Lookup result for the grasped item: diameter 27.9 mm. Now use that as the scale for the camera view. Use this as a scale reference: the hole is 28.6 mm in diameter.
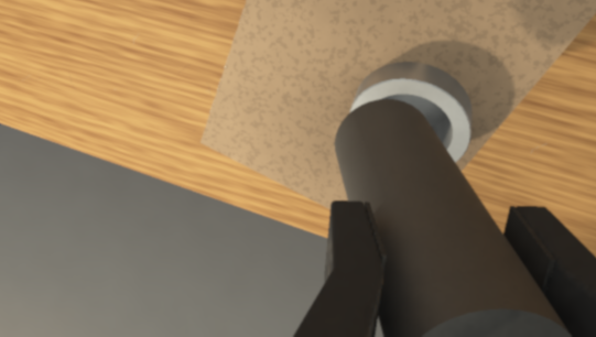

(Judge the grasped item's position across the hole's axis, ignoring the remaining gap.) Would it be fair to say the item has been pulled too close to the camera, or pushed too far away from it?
pulled

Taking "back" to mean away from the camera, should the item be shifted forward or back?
back

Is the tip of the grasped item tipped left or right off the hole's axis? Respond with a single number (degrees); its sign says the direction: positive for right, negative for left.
-19

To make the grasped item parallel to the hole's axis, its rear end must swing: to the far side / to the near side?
far side
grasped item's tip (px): (382,142)
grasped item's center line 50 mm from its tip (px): (438,267)
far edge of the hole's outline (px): (399,161)
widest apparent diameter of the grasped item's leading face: 98 px
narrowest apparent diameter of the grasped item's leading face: 83 px
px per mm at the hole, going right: 3.1
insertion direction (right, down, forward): [0.36, -0.51, 0.78]
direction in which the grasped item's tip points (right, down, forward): [0.02, -0.36, 0.93]

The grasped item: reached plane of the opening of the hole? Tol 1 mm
no
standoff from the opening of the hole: 24 mm
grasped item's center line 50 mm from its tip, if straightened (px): (345,288)
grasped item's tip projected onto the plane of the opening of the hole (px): (394,97)
